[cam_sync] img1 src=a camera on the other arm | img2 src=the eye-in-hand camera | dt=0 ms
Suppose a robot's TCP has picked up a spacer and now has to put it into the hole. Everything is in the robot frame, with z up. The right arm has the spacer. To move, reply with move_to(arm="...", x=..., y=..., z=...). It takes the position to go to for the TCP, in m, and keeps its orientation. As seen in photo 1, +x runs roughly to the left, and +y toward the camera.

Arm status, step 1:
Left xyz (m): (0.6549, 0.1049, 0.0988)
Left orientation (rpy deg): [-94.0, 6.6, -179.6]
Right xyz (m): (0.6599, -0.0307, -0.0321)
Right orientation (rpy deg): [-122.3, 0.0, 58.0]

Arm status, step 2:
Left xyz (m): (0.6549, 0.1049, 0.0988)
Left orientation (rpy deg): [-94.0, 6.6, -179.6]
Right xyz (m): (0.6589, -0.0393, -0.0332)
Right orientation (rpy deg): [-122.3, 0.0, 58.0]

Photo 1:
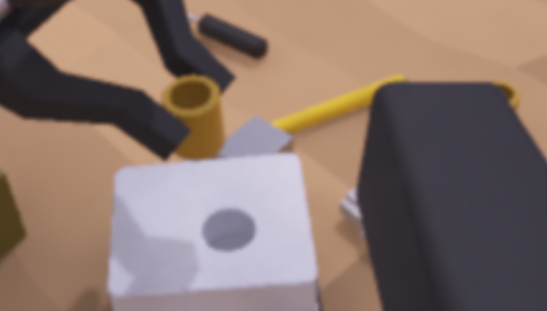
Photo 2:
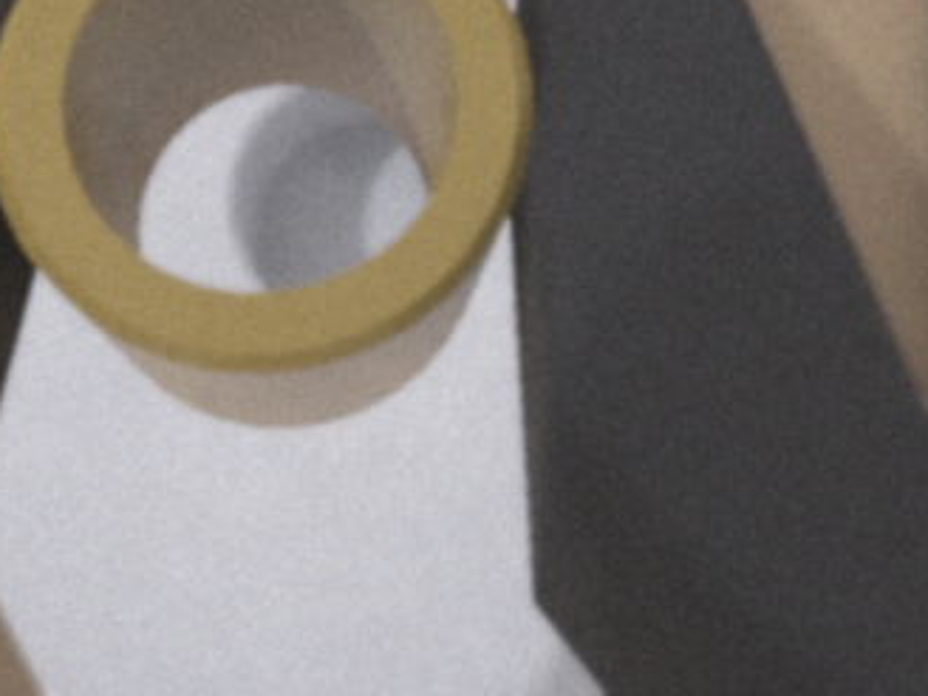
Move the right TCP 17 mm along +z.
move_to(arm="right", x=0.6589, y=-0.0393, z=-0.0162)
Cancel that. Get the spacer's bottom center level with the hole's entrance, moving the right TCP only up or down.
move_to(arm="right", x=0.6589, y=-0.0393, z=-0.0673)
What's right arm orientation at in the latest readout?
[-122.3, 0.0, 58.0]
